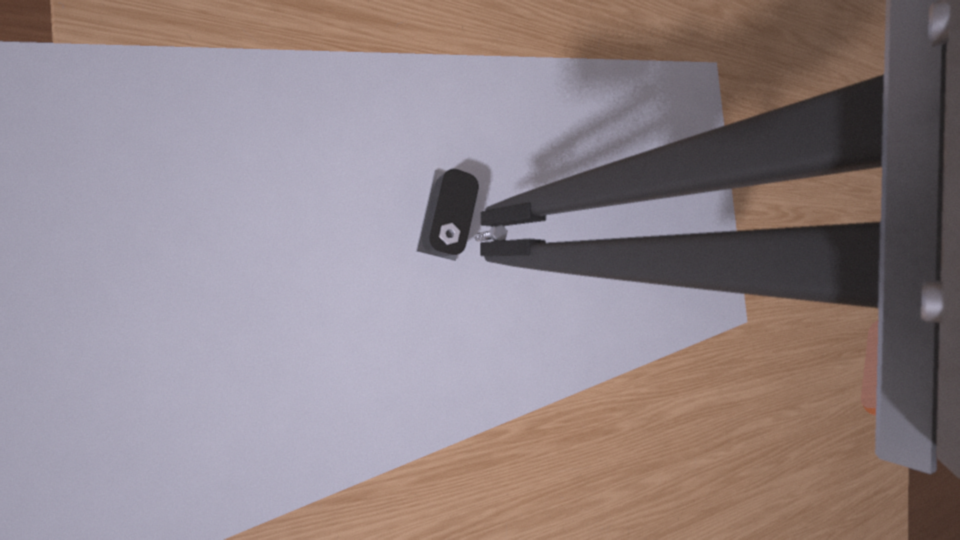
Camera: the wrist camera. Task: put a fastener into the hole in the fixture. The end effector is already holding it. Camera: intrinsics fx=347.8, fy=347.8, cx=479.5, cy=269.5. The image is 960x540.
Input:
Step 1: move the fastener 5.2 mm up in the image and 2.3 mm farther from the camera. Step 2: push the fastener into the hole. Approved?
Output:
Yes. It's already straight, so go ahead.
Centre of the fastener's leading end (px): (477, 237)
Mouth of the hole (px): (450, 233)
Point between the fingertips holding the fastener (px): (488, 234)
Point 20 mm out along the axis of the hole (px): (461, 230)
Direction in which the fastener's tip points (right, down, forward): [-0.38, -0.01, 0.92]
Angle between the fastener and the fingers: 15°
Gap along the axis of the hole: 45.2 mm
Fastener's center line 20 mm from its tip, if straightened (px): (496, 233)
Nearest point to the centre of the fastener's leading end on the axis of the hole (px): (479, 225)
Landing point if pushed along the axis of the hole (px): (448, 243)
